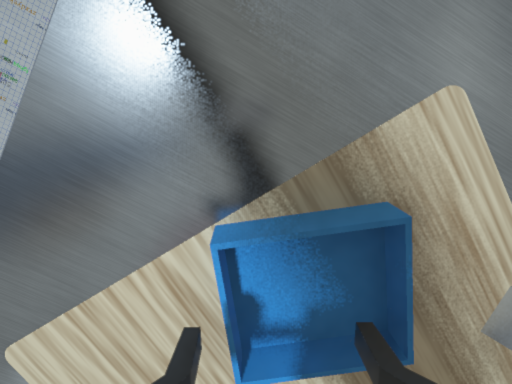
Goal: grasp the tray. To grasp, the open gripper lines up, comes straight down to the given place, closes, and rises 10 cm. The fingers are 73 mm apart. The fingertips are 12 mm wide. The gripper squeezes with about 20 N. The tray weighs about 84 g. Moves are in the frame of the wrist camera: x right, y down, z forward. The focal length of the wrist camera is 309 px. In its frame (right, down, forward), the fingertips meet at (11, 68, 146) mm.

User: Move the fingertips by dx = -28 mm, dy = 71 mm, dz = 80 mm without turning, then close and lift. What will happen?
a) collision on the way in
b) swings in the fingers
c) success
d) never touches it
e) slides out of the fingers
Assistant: d

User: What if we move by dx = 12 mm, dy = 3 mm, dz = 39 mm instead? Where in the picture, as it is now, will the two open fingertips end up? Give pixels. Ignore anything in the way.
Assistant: (232, 312) and (353, 309)

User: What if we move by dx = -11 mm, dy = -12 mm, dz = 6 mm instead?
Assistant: (181, 307) and (329, 303)

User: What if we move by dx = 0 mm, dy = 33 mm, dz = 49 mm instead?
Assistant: (215, 352) and (330, 349)

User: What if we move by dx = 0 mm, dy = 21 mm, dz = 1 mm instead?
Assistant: (201, 380) and (353, 375)

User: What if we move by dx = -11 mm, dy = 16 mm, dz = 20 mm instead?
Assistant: (187, 350) and (323, 346)

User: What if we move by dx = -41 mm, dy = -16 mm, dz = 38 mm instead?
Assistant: (143, 281) and (266, 277)

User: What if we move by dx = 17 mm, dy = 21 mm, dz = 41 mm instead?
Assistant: (242, 340) and (361, 336)

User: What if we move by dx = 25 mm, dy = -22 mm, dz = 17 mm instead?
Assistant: (254, 280) and (391, 276)
